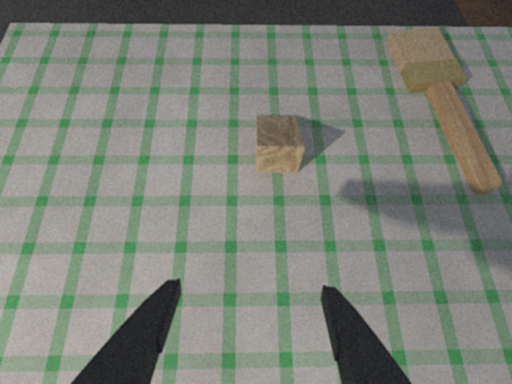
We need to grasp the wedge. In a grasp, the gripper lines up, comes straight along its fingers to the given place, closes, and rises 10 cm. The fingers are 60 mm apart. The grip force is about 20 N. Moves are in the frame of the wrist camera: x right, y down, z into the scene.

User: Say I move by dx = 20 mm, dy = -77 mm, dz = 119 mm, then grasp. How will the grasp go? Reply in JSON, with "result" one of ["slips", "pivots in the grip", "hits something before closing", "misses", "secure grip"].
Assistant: {"result": "secure grip"}

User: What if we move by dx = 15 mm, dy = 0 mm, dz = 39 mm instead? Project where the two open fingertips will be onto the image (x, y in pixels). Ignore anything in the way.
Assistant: [226, 263] and [333, 268]

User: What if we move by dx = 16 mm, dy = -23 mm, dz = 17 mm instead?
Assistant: [222, 227] and [346, 232]

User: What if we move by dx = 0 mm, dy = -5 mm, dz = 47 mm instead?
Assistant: [201, 252] and [303, 256]

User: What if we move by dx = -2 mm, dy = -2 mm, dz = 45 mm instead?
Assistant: [197, 258] and [301, 263]

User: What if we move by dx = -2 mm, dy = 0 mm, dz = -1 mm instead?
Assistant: [175, 286] and [317, 292]

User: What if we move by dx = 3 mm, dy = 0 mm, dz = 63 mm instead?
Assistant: [210, 254] and [304, 259]

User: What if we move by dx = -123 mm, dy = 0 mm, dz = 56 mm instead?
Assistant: [3, 257] and [101, 261]
